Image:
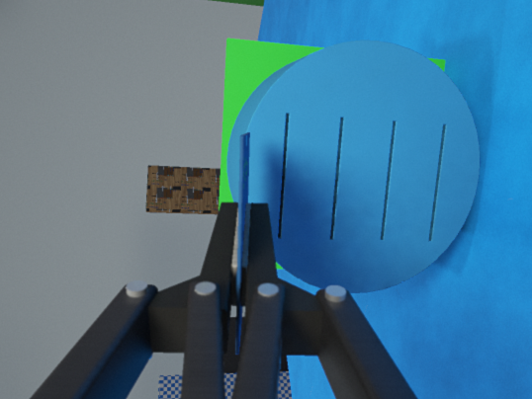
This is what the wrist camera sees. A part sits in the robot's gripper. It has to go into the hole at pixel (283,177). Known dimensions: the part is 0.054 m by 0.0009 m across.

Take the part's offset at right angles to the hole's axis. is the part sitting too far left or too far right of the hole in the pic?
too far left
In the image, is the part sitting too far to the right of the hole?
No
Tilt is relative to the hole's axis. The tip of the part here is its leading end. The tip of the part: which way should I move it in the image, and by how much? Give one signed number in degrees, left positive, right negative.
10°
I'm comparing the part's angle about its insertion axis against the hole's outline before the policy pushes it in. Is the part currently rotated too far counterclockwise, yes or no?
Yes.
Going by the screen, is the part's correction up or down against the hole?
The correction is up on the screen.
